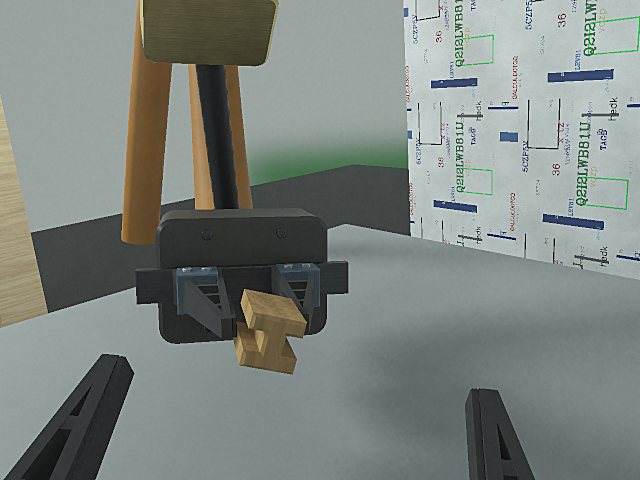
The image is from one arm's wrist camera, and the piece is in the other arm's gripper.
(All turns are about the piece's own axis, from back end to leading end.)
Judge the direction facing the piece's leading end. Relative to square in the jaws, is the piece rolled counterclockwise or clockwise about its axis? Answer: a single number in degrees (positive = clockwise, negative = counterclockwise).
+15
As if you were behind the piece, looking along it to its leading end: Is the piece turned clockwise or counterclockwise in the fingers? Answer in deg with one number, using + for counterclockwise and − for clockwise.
+15
